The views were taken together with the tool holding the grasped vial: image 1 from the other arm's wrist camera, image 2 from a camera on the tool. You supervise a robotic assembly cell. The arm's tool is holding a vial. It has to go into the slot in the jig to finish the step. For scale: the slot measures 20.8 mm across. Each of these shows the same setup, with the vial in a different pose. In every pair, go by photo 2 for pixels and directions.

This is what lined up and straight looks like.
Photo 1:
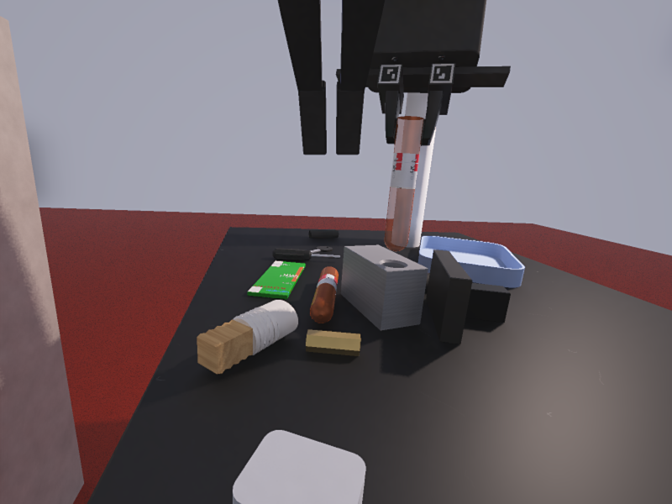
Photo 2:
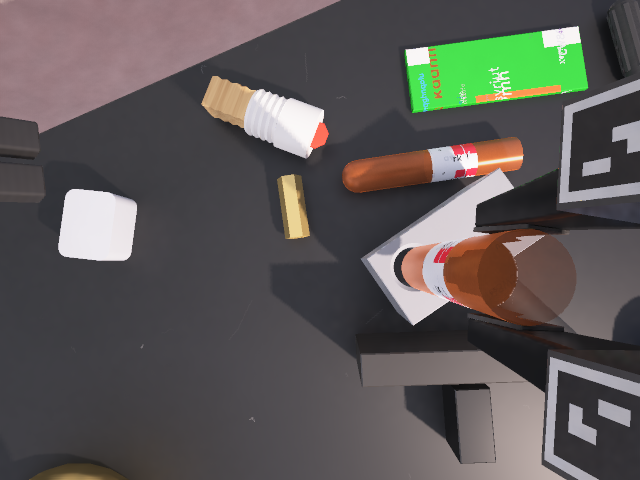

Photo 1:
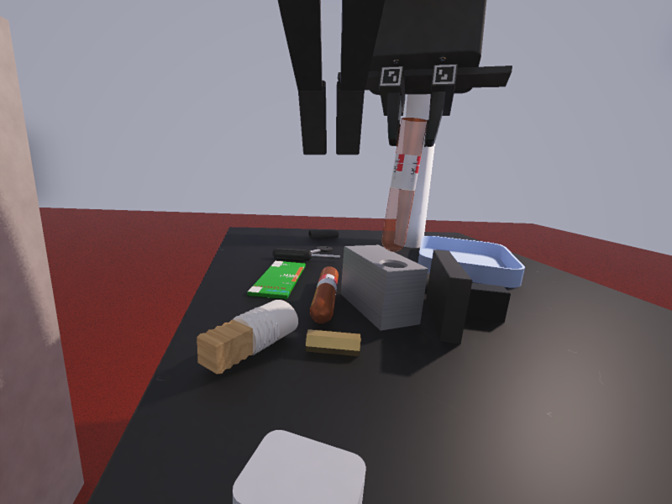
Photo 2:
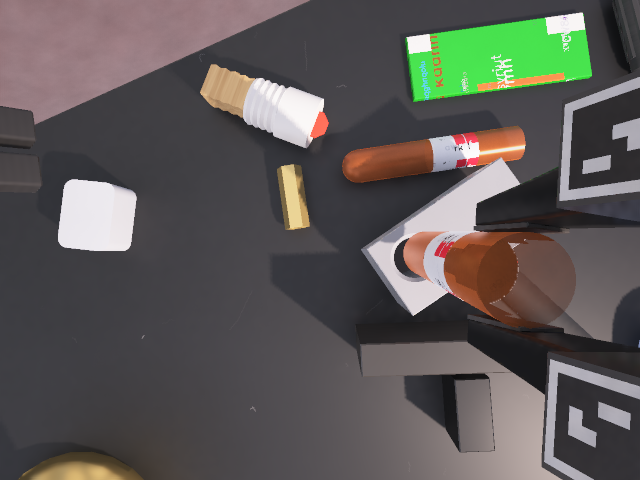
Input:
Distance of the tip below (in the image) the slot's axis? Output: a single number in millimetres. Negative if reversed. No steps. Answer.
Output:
-2.7

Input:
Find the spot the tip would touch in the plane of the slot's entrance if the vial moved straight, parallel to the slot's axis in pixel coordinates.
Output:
(416, 252)

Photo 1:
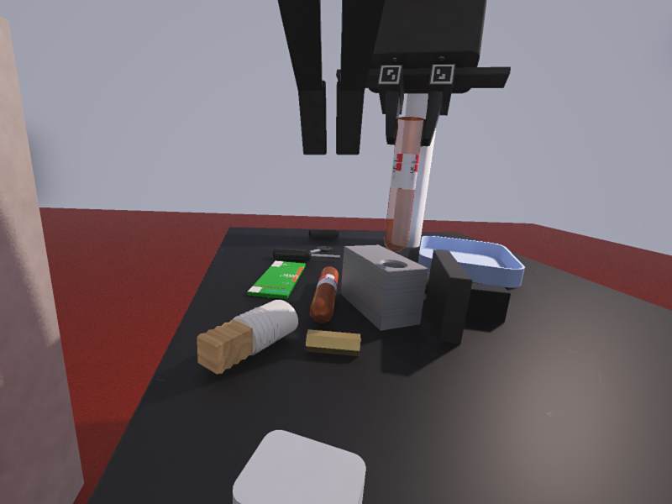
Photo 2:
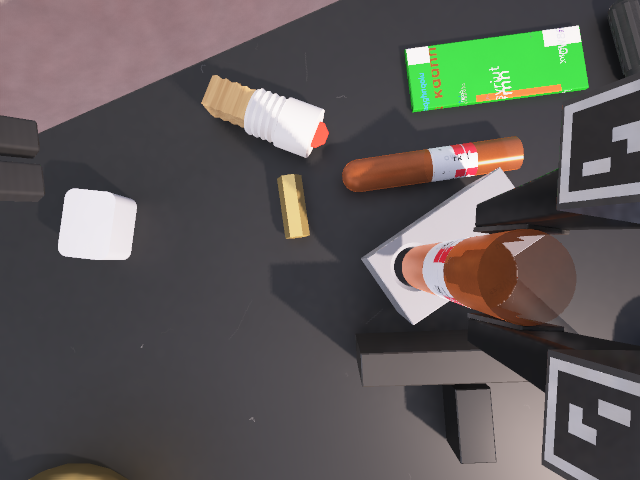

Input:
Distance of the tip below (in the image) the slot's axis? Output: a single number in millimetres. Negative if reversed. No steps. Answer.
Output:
-0.1

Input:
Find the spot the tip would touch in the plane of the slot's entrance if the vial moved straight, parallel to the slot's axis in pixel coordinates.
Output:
(415, 266)

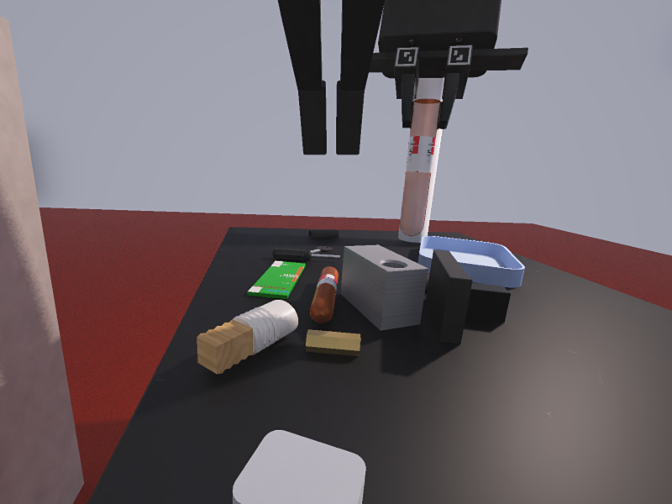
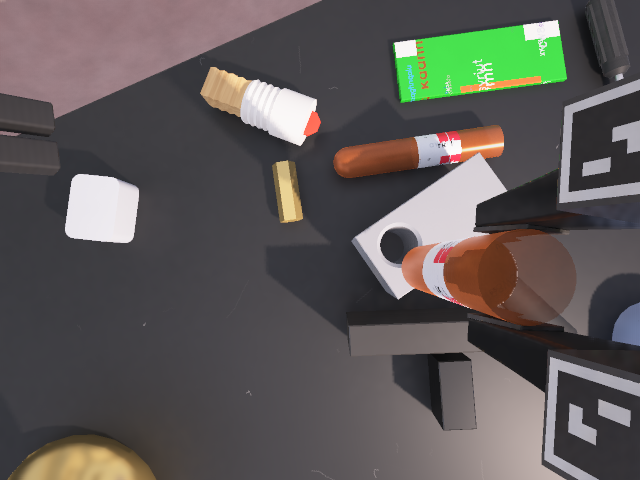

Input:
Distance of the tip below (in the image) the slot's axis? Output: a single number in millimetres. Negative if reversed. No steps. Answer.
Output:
11.7

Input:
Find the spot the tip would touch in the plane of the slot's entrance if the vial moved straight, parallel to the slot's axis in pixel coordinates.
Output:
(409, 266)

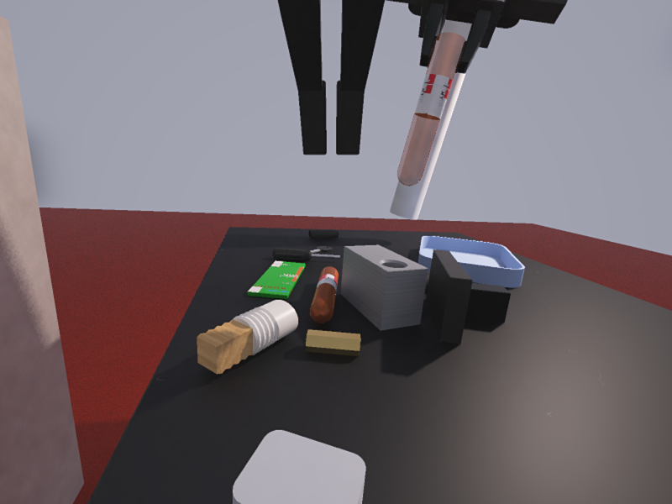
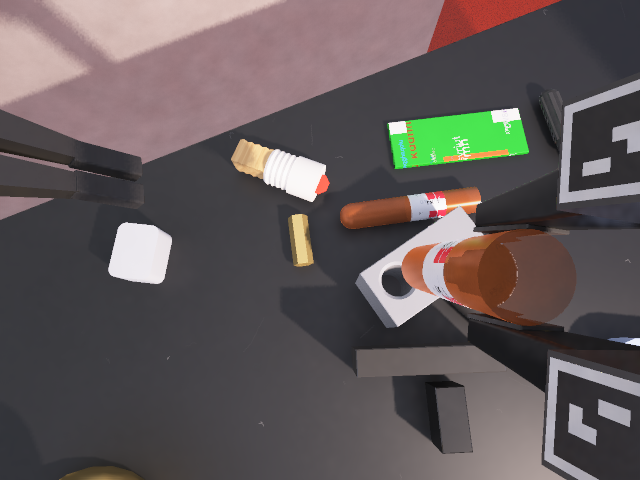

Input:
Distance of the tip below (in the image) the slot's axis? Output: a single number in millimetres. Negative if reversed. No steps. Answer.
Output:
2.7

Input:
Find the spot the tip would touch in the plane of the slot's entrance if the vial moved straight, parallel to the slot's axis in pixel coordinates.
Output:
(396, 284)
